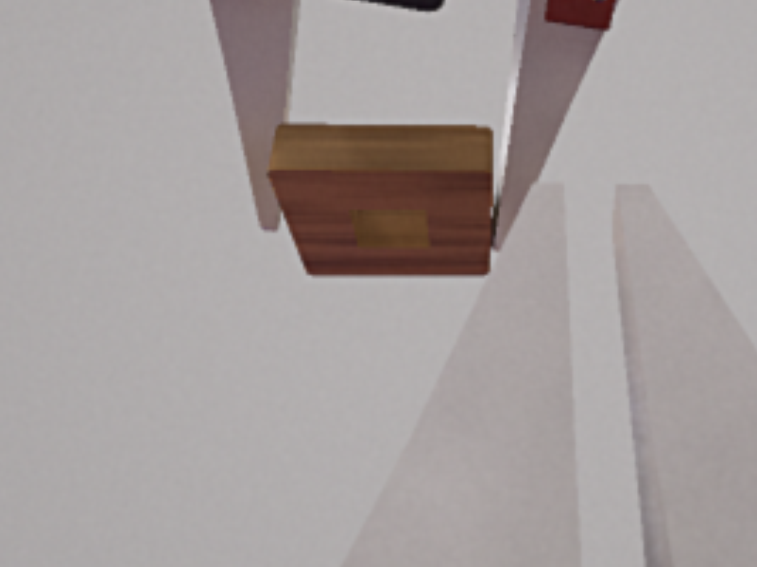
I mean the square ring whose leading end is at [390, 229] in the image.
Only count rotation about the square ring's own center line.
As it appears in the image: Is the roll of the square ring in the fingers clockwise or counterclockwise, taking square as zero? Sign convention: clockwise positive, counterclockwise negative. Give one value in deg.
-10
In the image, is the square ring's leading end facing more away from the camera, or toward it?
toward
